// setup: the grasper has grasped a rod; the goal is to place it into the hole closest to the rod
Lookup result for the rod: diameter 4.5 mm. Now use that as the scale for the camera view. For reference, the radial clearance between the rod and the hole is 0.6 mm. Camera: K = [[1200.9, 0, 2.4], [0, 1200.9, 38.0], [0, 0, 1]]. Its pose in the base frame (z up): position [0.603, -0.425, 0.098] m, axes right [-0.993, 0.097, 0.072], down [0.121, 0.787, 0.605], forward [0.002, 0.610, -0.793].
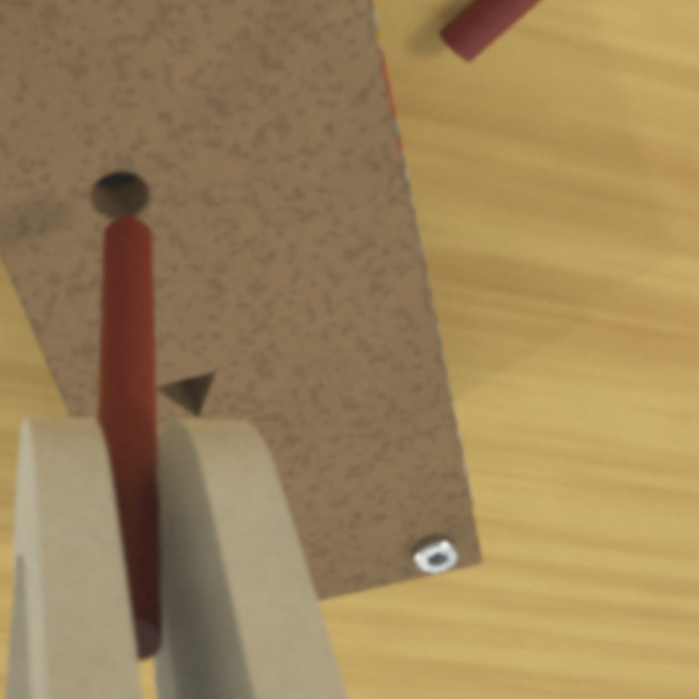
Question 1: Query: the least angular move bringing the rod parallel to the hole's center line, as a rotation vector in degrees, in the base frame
[-1, -7, -1]
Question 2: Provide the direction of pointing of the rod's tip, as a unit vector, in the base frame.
[-0.15, 0.15, -0.98]
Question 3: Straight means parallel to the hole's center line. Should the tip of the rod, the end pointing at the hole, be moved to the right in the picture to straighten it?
No
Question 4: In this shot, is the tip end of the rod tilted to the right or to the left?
It's tilted to the right.
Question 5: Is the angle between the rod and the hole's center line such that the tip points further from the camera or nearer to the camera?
Further
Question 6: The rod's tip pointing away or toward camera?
away
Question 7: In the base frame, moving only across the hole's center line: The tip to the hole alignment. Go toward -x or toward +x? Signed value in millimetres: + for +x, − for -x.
+0.2
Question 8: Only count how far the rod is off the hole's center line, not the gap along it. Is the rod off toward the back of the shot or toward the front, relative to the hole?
Toward the front
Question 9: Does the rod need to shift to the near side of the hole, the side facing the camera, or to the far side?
far
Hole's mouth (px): x=119, y=196
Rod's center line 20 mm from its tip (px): x=127, y=375
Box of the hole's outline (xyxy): [90, 172, 148, 219]
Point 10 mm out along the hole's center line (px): x=132, y=264
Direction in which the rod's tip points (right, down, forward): [0.09, -0.49, 0.87]
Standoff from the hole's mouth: 5.1 mm
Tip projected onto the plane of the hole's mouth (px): x=121, y=186
